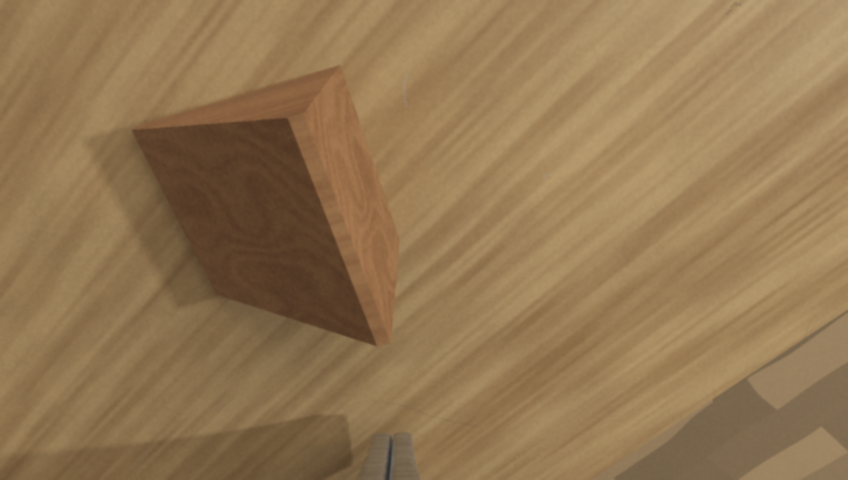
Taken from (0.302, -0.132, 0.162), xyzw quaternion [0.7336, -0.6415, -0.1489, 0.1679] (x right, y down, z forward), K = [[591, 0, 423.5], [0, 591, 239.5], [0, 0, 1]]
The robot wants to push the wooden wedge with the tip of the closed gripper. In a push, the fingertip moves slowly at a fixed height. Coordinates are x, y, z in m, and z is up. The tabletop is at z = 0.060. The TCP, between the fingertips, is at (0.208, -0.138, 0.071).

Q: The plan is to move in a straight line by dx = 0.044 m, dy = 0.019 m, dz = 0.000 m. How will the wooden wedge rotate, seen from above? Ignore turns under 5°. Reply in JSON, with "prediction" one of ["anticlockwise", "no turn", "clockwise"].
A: {"prediction": "no turn"}

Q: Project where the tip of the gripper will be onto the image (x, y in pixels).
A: (313, 264)

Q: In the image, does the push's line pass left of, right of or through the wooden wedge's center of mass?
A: Through it
